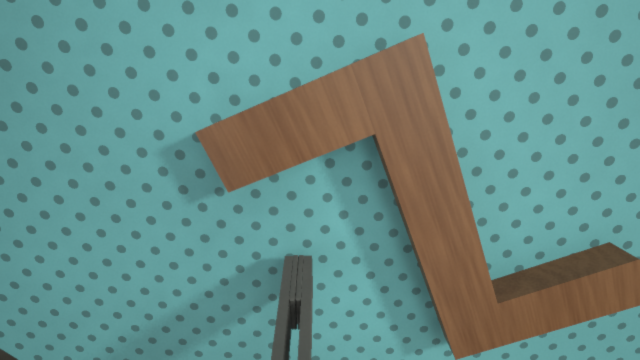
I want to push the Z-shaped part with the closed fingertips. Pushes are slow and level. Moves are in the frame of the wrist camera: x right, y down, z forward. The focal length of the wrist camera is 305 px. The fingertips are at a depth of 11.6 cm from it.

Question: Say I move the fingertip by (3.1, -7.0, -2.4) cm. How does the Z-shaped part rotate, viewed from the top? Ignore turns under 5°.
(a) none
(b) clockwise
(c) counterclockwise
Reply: b

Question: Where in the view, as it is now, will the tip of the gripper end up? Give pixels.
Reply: (395, 60)

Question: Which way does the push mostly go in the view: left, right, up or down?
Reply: up

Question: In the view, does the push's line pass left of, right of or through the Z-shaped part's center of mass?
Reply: Left of it

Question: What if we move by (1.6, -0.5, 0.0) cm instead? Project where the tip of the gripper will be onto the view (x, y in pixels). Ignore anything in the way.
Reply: (342, 256)

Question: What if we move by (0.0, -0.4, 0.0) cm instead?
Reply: (299, 258)
